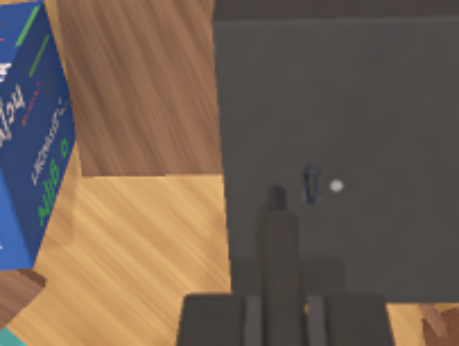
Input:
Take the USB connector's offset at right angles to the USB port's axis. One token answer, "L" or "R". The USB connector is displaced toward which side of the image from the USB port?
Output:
L
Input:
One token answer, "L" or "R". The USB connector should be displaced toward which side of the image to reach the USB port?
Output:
R
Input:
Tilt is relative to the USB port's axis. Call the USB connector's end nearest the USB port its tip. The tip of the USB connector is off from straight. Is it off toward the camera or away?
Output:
away
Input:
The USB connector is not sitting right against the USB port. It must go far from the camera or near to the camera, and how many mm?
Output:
Far from the camera, by 5 mm.
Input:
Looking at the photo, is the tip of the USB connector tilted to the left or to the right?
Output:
To the left.
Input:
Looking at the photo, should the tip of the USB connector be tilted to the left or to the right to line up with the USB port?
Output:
To the right.
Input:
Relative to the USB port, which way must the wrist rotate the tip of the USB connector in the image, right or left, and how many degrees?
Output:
Right, 2 degrees
